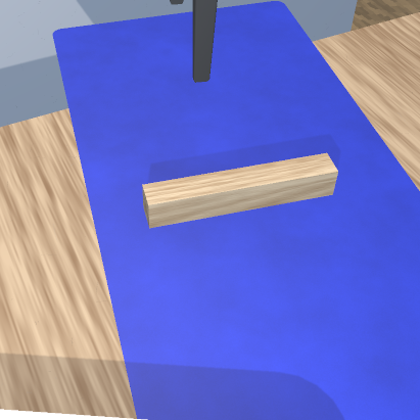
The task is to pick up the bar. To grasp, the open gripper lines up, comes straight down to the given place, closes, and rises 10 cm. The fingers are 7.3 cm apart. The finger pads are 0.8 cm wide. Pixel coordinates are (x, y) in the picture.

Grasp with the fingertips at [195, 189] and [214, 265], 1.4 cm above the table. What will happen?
A finger hits the bar on the way in.
